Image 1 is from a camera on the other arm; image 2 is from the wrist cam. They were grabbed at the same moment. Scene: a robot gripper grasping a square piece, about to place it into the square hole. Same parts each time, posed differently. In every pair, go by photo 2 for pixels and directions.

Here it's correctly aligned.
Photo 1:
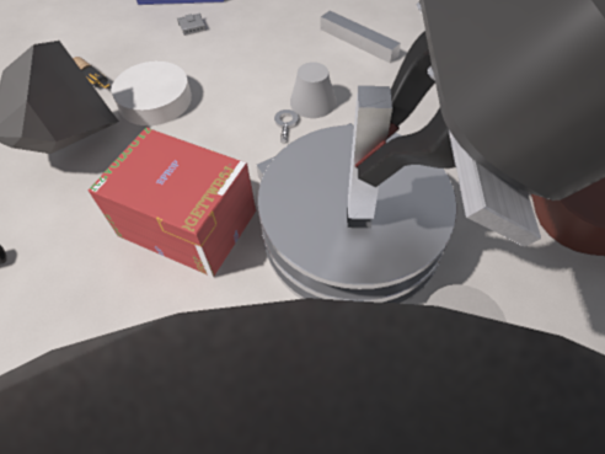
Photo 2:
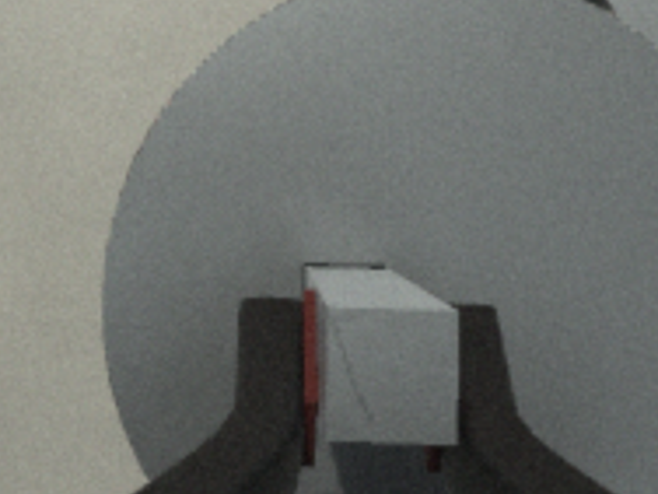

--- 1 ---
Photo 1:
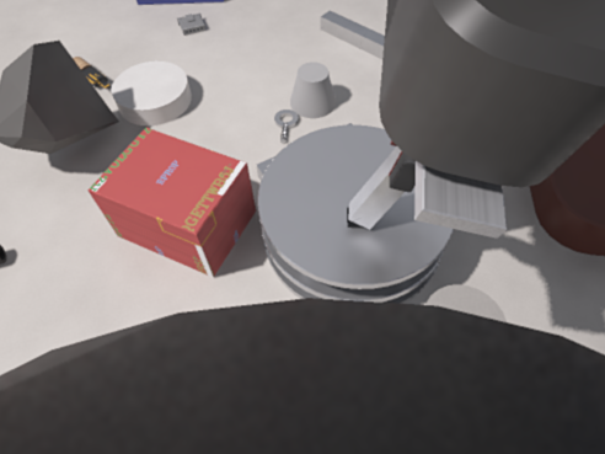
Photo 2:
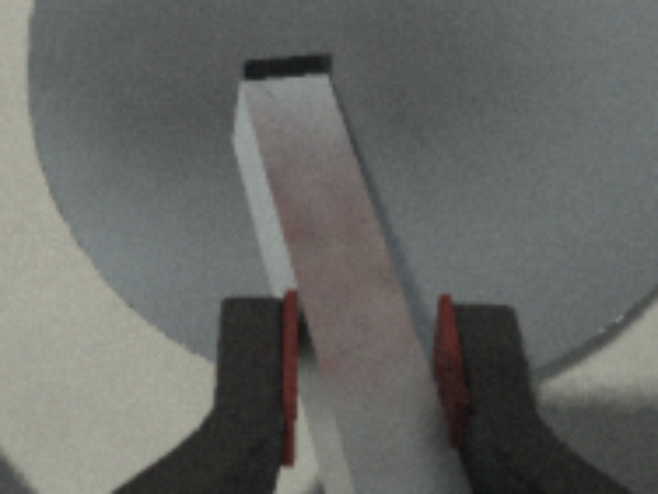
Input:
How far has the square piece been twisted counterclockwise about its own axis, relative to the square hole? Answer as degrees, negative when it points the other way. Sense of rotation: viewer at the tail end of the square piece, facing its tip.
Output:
-7
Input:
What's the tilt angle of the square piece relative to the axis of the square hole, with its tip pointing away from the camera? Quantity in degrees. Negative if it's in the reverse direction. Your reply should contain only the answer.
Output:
-29
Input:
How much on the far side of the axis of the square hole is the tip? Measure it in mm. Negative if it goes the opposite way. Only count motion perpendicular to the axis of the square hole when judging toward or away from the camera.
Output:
-0.3
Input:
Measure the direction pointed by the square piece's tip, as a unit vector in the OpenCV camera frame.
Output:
[-0.20, -0.70, 0.68]
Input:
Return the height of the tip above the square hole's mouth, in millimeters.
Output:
4.0

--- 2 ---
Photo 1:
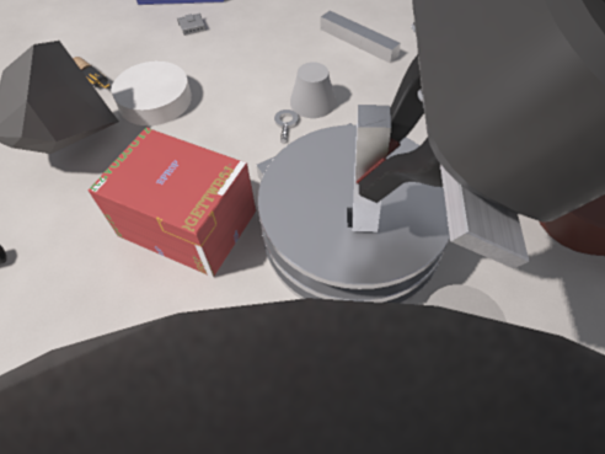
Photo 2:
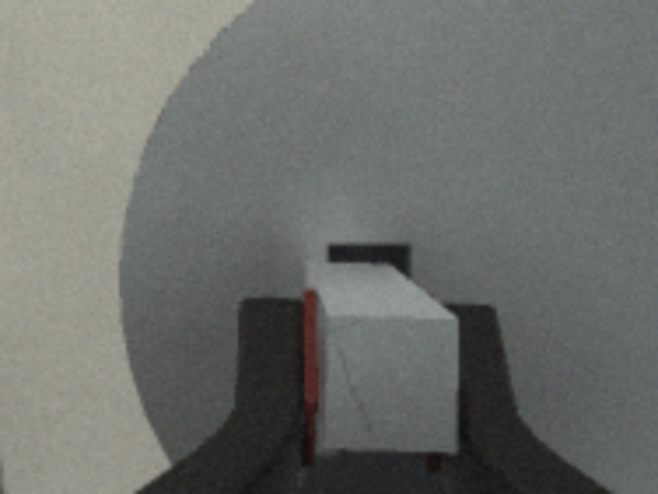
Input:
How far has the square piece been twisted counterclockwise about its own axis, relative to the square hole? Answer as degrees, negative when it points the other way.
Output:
-2
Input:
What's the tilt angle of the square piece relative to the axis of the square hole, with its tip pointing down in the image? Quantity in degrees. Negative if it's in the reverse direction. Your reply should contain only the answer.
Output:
2
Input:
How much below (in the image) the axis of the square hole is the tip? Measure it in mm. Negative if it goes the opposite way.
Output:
2.4
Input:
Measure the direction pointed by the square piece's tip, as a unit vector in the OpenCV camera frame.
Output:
[0.02, 0.09, 1.00]
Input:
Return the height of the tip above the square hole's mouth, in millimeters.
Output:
2.1

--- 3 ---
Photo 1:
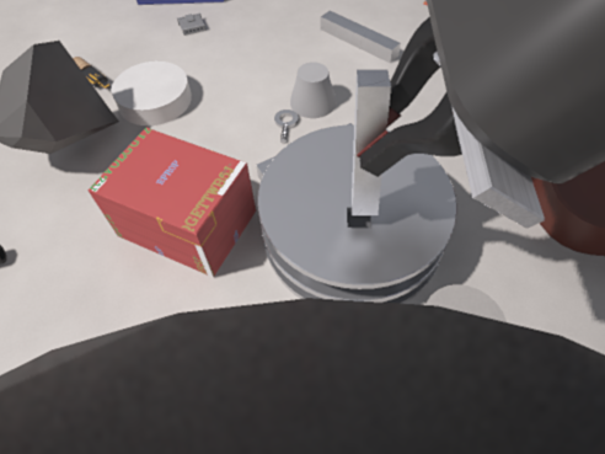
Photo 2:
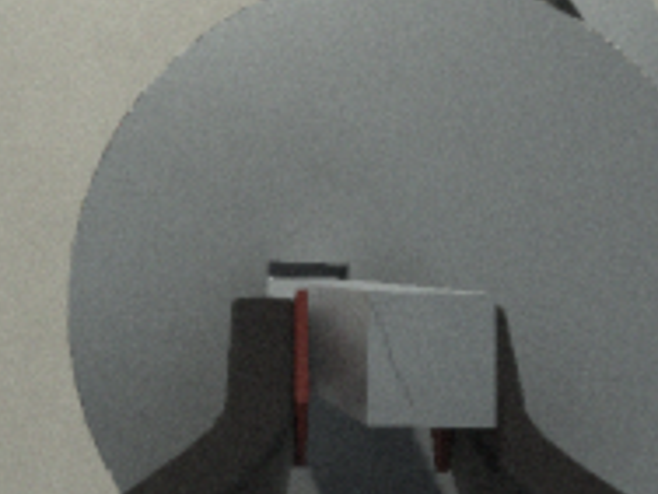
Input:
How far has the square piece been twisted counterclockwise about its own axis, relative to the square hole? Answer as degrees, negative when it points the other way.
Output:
0
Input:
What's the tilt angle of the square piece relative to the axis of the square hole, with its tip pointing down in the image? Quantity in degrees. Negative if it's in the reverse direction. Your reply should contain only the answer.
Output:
1
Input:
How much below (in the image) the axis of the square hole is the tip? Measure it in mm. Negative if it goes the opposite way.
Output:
1.7
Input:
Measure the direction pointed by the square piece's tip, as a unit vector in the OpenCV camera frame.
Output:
[-0.11, 0.15, 0.98]
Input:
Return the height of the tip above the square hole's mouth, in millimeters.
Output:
9.8

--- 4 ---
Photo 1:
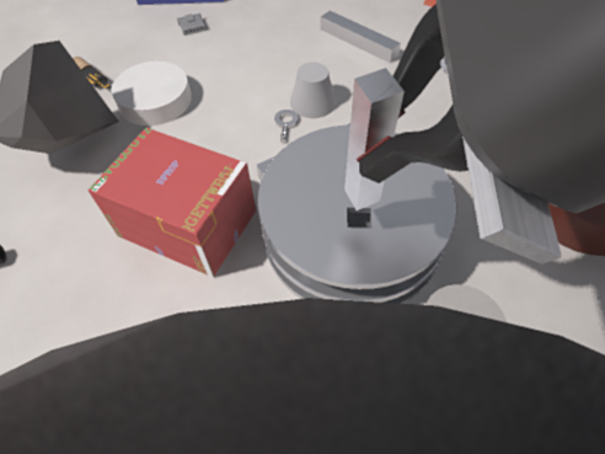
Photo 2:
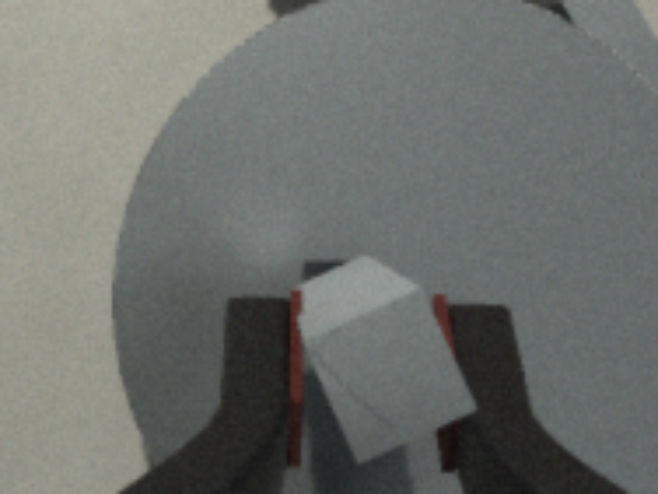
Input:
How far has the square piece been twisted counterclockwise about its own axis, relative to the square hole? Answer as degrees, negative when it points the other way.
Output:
26
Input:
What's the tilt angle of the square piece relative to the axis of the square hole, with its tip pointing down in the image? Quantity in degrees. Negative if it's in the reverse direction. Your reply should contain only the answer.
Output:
0
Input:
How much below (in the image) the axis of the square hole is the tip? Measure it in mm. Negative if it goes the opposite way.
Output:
-0.4
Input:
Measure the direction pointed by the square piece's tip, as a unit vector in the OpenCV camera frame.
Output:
[0.02, 0.11, 0.99]
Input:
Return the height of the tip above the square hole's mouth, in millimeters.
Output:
21.4

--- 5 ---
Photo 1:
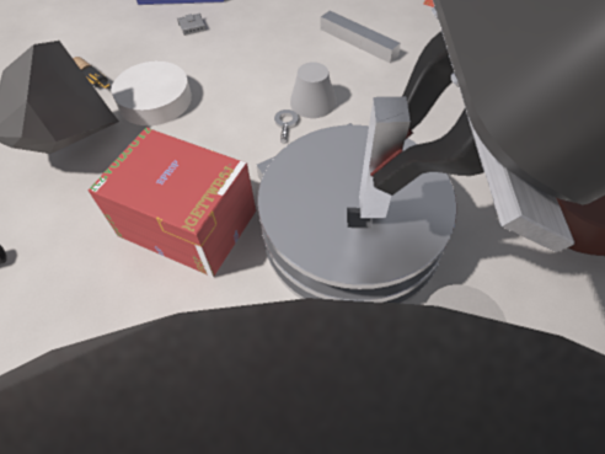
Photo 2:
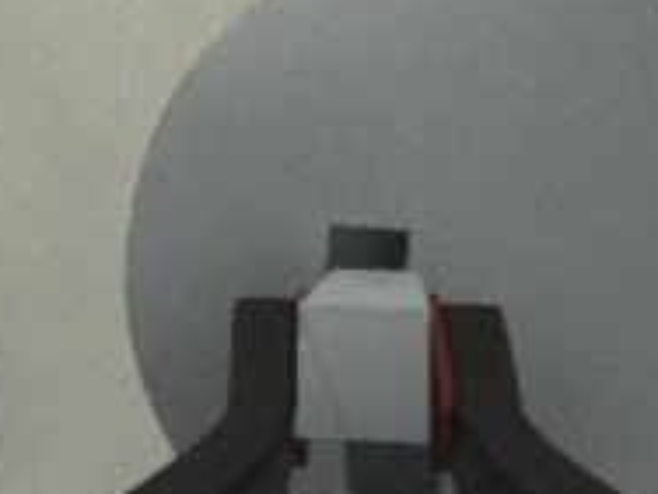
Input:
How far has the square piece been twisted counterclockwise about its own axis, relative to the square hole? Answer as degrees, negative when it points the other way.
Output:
3
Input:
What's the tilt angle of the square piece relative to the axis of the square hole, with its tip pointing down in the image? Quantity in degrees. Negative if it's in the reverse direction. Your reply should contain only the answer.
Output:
0
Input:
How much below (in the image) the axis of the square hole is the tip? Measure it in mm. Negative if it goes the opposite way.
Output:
5.7
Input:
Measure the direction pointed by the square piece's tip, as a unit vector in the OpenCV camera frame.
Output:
[0.12, 0.12, 0.99]
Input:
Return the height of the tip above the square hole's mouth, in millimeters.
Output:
7.8
